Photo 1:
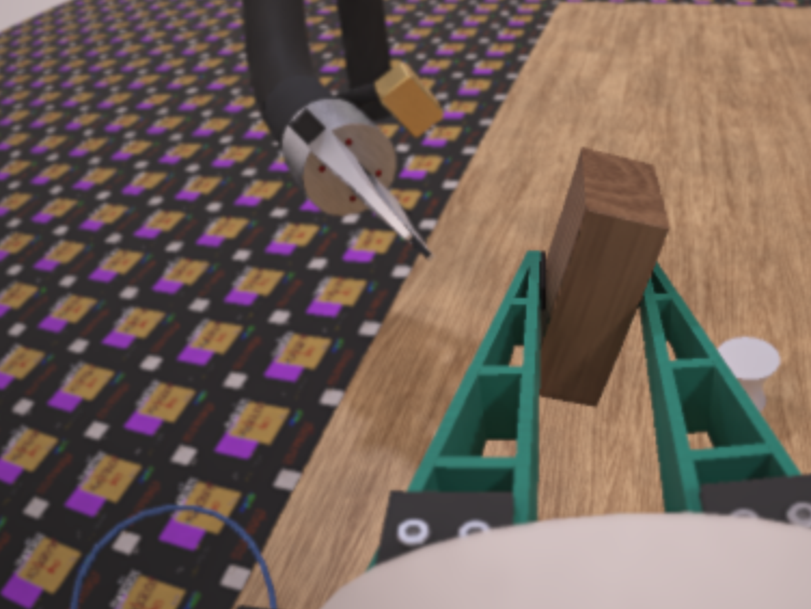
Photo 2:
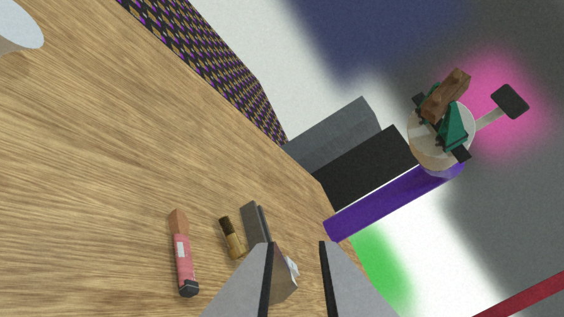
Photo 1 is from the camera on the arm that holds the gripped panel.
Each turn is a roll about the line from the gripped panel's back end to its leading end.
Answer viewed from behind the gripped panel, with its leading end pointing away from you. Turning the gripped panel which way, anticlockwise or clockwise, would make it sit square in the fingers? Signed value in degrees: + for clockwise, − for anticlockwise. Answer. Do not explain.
-17

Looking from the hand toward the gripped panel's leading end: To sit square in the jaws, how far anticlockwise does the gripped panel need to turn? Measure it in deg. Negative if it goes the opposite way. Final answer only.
17

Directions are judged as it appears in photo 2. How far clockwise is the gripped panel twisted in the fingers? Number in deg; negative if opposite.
-17

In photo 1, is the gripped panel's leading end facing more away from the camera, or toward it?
Away
